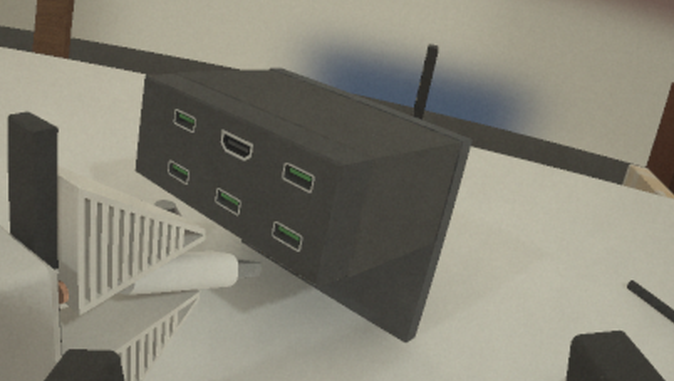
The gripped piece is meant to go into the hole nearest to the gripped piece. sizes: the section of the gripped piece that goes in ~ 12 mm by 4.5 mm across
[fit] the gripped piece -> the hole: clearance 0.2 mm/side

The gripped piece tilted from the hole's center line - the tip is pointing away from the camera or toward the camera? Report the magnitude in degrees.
away, 11 degrees
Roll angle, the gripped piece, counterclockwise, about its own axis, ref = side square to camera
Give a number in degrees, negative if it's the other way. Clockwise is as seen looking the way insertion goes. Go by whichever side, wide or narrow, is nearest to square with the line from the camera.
-10
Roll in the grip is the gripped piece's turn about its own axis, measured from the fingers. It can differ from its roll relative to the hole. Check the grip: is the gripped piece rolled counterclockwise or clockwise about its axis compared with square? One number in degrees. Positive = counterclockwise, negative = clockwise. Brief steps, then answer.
Across its tip, its midline runs from [245, 273] to [246, 260]
Square in the fingers, that would run from [244, 273] to [248, 260]
So it's rolled about 18° counterclockwise
So: 18
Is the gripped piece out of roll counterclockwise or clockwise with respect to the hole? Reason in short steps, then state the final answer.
Across its tip, its midline runs from [245, 273] to [246, 260]
Matched to the hole, that would run from [244, 273] to [248, 260]
So it's rolled about 19° counterclockwise
So: counterclockwise
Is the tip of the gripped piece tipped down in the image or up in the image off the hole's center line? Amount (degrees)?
down, 9 degrees
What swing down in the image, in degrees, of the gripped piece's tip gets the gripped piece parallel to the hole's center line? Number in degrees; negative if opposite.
-9
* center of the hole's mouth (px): [287, 236]
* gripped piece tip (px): [246, 267]
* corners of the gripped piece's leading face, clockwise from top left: [232, 257], [261, 262], [260, 276], [231, 271]
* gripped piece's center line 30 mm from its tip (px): [179, 270]
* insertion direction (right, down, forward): [0.66, -0.15, 0.74]
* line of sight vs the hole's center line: 46 degrees
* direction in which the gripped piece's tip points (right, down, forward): [0.55, 0.05, 0.83]
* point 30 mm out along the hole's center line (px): [219, 255]
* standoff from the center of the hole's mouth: 20.0 mm
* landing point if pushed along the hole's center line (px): [289, 253]
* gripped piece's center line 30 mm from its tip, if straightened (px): [171, 290]
